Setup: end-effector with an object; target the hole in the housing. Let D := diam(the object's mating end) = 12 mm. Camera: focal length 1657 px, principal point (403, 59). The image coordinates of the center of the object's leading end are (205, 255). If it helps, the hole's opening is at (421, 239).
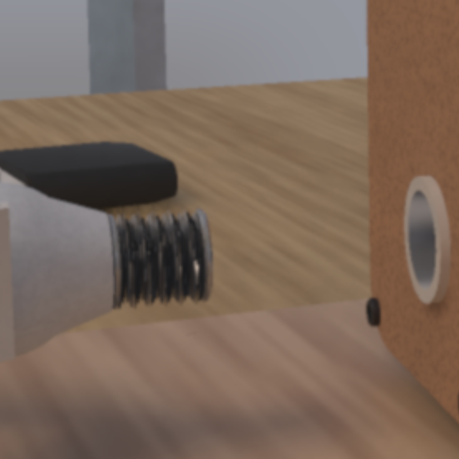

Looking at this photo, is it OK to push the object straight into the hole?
Yes. It's lined up and straight, so guide it straight in.
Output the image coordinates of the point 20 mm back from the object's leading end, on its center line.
(41, 267)
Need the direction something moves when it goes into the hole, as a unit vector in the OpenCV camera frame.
[0.96, -0.04, 0.27]
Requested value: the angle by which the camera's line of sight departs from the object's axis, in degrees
81°
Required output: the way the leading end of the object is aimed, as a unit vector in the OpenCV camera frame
[0.96, -0.04, 0.28]
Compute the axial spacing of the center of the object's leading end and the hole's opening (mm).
27.9 mm
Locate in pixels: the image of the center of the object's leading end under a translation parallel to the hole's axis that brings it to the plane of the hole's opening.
(421, 239)
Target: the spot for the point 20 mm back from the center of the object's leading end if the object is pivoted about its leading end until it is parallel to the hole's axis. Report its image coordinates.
(41, 267)
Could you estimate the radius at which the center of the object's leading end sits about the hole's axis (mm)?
0.0 mm
